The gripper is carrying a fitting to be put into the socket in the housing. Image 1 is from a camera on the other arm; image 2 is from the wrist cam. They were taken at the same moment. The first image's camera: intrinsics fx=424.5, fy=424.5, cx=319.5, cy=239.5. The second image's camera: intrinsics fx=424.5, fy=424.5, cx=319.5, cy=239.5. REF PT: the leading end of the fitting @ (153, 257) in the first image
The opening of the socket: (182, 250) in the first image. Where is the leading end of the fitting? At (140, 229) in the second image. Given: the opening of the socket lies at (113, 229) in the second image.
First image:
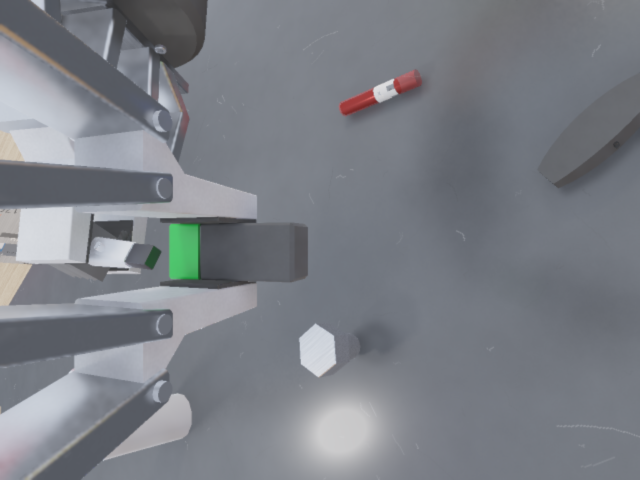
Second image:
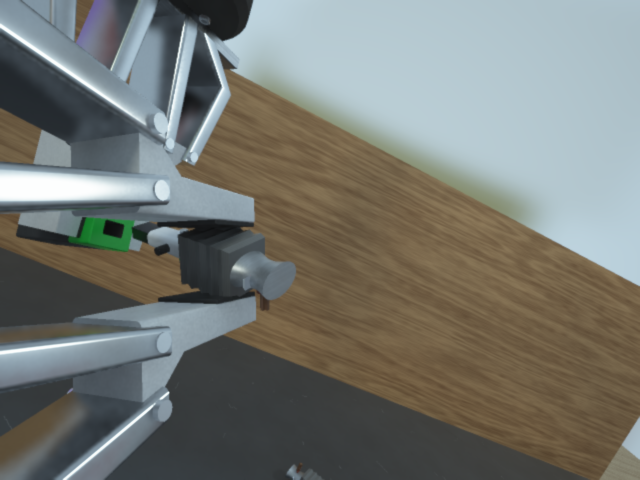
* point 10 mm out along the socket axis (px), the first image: (156, 250)
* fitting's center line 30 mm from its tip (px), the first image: (97, 251)
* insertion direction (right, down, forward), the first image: [0.96, 0.00, -0.29]
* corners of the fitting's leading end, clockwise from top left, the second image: (130, 226), (149, 221), (150, 232), (132, 238)
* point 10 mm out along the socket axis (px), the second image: (133, 230)
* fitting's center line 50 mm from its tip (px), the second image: (245, 267)
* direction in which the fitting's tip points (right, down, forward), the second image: [-0.84, -0.24, 0.48]
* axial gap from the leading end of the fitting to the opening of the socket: 11 mm
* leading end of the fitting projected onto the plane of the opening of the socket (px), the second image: (119, 228)
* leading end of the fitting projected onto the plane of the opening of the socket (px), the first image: (180, 257)

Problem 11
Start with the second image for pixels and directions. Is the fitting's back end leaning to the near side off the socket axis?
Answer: yes

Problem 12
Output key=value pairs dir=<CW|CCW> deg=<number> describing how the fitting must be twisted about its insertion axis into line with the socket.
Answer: dir=CW deg=29.7

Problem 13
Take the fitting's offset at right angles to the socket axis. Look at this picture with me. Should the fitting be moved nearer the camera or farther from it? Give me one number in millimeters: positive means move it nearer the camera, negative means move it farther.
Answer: +2 mm

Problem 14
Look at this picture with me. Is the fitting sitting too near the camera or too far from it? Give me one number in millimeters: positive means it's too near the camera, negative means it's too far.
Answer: -2 mm

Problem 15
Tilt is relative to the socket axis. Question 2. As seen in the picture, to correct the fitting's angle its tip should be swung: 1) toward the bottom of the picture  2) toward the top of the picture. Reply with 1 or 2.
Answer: 1

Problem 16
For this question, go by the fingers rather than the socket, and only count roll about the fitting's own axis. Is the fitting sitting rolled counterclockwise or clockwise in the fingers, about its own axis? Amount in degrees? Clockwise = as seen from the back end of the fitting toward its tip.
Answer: counterclockwise, 17.7°
